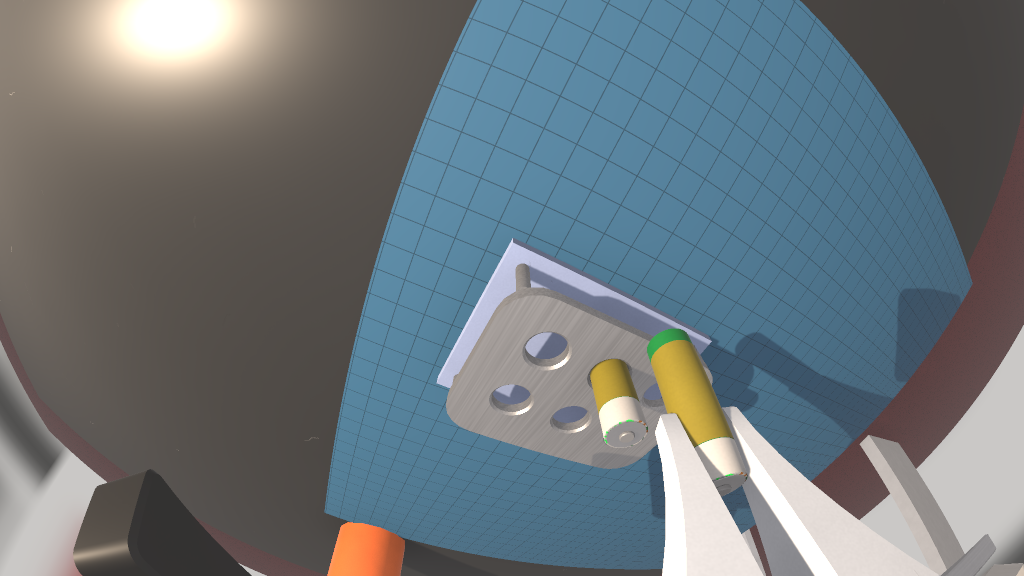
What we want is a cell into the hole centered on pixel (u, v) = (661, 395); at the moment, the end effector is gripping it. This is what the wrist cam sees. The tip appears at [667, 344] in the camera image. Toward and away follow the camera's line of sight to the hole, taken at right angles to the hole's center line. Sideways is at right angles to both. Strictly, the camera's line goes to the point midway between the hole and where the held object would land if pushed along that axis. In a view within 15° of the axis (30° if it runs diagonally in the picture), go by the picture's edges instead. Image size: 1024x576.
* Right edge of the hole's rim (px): [678, 387]
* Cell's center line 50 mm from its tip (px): [720, 488]
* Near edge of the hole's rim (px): [656, 384]
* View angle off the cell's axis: 49°
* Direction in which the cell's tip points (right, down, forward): [0.00, -0.58, 0.81]

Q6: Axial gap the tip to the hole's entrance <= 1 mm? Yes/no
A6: No
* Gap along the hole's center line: 11.6 mm
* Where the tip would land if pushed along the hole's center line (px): [657, 323]
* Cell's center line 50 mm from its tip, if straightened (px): [730, 476]
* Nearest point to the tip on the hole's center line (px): [670, 416]

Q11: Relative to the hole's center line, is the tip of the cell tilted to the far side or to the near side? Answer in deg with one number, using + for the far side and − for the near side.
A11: -5

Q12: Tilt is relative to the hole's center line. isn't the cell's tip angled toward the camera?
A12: yes

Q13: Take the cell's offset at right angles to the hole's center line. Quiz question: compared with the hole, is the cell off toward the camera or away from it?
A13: Toward it

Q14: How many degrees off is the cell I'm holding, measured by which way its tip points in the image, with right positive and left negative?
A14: 3°

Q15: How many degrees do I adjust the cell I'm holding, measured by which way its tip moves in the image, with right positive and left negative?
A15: -3°
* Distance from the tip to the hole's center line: 36.5 mm
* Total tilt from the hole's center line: 6°
